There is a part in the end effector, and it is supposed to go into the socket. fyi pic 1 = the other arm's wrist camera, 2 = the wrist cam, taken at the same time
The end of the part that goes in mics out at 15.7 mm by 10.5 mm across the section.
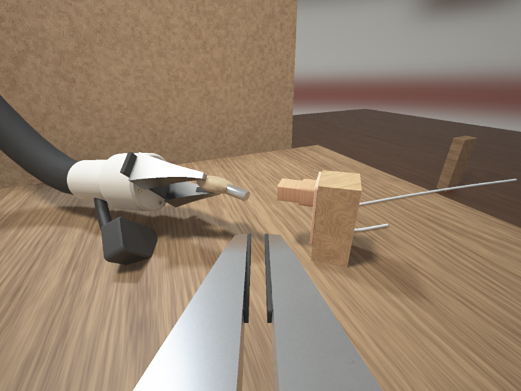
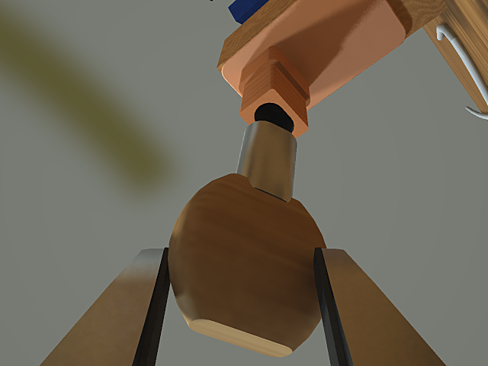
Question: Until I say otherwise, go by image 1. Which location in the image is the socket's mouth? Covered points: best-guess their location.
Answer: [279, 189]
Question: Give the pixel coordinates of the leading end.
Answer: [247, 196]
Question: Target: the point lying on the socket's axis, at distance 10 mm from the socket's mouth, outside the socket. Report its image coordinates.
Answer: [270, 188]
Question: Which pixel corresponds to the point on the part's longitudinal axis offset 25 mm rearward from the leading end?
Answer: [226, 188]
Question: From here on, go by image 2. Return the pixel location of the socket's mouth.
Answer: [274, 121]
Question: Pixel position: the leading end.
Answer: [270, 137]
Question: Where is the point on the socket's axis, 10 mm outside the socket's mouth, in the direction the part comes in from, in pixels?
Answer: [274, 135]
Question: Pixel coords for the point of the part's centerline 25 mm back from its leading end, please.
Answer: [260, 207]
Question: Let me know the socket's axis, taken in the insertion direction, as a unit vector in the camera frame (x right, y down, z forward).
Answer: [0.07, -0.60, 0.79]
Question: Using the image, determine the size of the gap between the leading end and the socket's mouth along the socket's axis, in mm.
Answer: 32.8
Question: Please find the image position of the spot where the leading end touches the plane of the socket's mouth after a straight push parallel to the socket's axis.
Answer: [272, 88]
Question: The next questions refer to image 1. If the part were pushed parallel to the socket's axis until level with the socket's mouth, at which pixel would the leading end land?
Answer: [277, 200]
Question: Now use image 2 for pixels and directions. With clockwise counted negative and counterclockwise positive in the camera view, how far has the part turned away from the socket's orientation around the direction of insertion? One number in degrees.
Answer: +19.9°
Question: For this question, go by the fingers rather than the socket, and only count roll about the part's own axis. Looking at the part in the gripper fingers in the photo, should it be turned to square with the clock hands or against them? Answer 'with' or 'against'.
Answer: against
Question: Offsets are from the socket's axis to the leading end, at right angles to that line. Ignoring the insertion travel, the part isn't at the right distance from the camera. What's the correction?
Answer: Move it farther from the camera.
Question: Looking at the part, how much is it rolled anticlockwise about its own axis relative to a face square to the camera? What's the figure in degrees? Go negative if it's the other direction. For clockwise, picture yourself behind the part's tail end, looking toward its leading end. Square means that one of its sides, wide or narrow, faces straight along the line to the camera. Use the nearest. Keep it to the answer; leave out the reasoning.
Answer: -23.8
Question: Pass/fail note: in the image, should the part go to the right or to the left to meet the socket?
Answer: To the right
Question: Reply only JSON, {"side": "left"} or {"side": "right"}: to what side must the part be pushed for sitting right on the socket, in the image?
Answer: {"side": "right"}
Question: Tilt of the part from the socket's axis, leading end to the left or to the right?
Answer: Right
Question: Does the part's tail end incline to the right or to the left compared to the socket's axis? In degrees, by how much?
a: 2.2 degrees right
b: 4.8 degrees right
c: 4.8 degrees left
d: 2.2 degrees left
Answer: c
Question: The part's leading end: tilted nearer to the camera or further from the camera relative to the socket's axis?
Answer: Nearer
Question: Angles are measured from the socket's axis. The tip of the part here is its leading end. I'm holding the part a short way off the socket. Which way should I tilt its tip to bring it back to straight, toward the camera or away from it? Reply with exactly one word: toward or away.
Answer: away
